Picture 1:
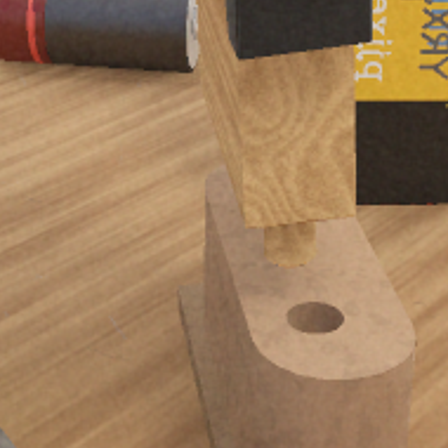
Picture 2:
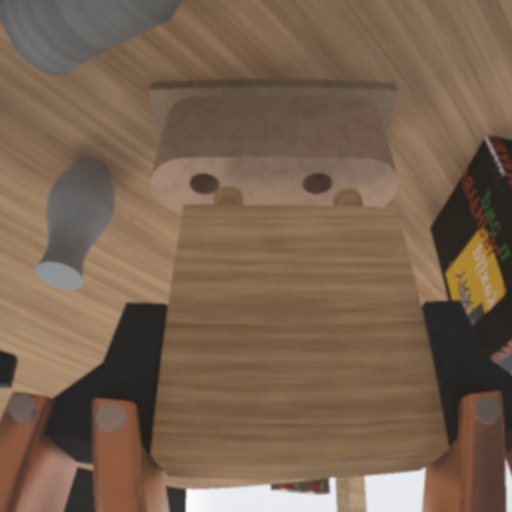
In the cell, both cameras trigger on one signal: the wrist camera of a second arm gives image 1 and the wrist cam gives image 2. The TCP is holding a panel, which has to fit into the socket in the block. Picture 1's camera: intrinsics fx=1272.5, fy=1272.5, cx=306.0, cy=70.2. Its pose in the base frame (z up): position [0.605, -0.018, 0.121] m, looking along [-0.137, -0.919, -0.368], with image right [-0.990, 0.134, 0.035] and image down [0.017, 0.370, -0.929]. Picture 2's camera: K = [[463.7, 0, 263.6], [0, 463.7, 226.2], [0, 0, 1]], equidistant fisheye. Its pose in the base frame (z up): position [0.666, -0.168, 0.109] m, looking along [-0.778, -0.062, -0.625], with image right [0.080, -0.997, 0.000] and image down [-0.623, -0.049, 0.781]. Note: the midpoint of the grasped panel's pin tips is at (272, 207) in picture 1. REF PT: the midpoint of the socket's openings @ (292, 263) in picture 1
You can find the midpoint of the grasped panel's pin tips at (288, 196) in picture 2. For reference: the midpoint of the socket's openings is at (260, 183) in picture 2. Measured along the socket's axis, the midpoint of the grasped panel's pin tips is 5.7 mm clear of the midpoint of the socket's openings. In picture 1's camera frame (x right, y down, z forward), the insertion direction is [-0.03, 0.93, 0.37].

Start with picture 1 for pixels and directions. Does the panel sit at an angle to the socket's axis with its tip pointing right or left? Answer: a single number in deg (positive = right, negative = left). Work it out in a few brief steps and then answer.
Tip at (272, 207)
20 mm back along its center line: (267, 79)
If it were straight, that would be at (276, 78)
The difference has a component of 8.7 px left
At about 7.23 px/mm, that's 8.7 / 7.23 = 1.2 mm
Its tail end leans asin(1.2 / 20) = 3° that way, so its tip points right
=> 3

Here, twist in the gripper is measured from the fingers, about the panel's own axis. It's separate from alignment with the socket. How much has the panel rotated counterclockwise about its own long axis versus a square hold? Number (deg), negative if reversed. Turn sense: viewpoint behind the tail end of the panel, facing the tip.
-1

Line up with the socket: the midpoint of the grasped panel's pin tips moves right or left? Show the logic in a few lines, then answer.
Tip at (272, 207), socket at (292, 263)
Gap along the axis ≈ 5.7 mm
Pushed straight in, it lands at (271, 242)
Its miss has a component of 21.8 px left
Scale that way ≈ 6.96 px/mm
Offset = 21.8 / 6.96 = 3.1 mm
=> right

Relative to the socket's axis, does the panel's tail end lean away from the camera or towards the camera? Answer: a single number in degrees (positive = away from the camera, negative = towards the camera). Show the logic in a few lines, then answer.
Tip at (272, 207)
20 mm back along its center line: (267, 79)
If it were straight, that would be at (276, 78)
The difference has a component of 0.6 px towards the camera
At about 2.71 px/mm, that's 0.6 / 2.71 = 0.2 mm
Its tail end leans asin(0.2 / 20) = 1° that way, so its tip points away from the camera
=> -1

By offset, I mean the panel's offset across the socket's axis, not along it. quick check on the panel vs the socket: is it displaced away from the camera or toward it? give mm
away from the camera, 5.9 mm

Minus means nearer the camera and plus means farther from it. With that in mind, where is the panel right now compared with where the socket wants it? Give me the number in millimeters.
+5.9 mm
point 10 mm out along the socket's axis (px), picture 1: (295, 200)
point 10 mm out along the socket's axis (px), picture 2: (260, 214)
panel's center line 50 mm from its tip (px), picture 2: (297, 399)
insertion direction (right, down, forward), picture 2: [0.00, -0.78, 0.62]
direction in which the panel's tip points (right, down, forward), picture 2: [0.00, -0.74, 0.67]
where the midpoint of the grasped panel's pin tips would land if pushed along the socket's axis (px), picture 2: (287, 178)
